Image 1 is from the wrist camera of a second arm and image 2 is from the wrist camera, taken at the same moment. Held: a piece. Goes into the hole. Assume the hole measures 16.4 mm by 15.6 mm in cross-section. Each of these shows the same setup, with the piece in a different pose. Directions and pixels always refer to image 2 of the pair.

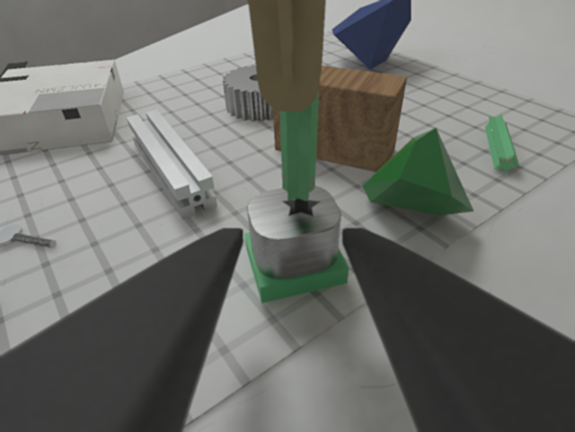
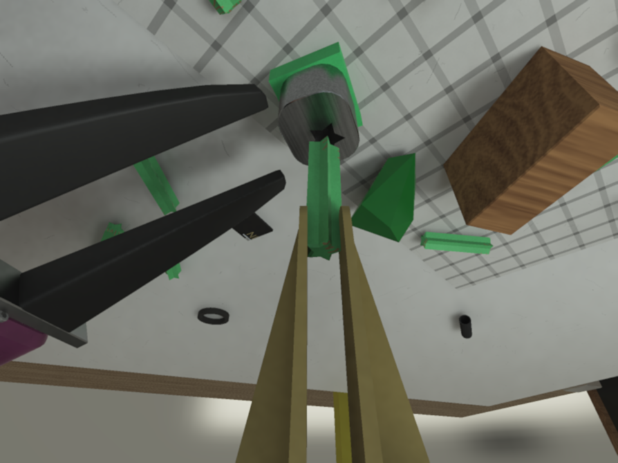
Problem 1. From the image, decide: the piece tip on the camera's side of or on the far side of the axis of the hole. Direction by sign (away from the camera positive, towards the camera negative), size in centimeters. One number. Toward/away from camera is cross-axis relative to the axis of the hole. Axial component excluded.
-0.1
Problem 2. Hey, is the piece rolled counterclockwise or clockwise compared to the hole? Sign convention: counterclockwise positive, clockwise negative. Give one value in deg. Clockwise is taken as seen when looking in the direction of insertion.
0
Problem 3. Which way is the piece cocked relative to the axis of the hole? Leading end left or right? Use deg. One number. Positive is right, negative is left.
2

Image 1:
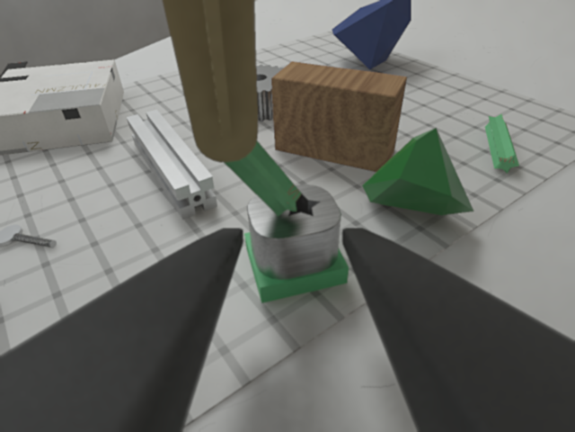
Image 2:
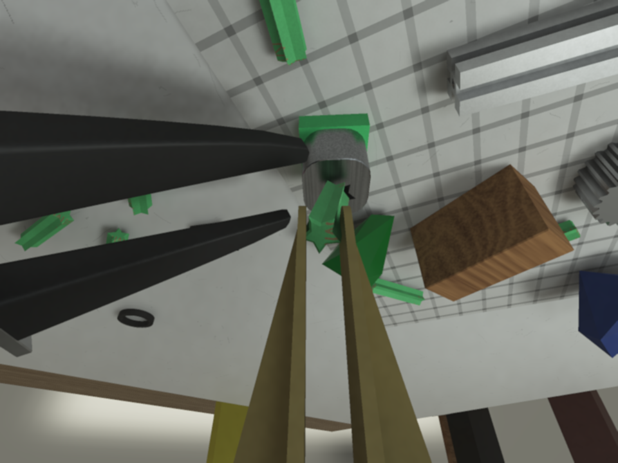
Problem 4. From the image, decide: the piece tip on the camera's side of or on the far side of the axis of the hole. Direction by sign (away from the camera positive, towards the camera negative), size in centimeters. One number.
-0.6
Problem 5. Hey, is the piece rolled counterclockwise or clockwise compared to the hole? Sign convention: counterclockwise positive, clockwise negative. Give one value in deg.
-3
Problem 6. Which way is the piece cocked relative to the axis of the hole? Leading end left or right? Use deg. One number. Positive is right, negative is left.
6

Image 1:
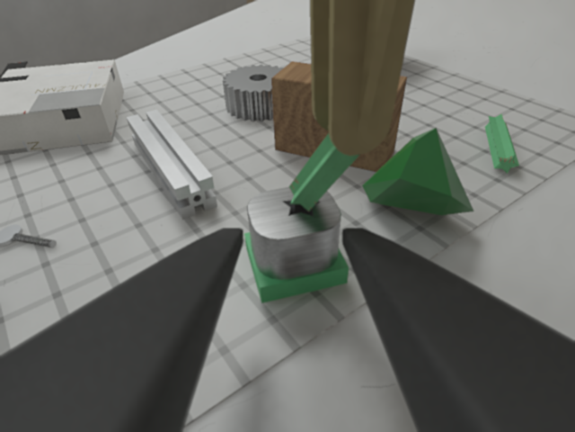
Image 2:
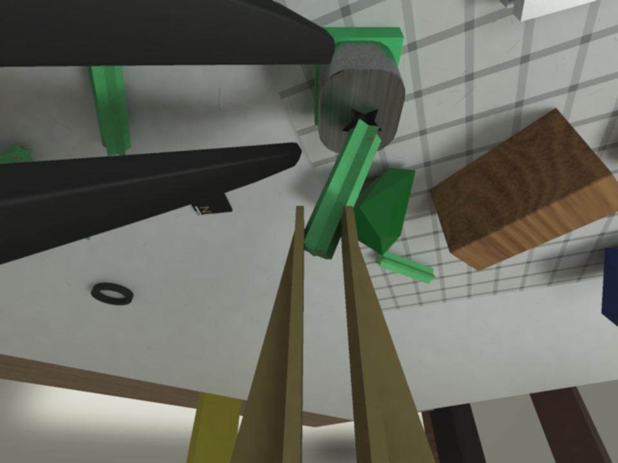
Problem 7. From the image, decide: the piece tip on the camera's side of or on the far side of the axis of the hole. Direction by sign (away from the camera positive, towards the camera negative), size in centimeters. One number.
0.1
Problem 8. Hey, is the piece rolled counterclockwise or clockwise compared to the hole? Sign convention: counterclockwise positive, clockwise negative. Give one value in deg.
-5
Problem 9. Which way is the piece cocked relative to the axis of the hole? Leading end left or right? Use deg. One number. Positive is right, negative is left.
28
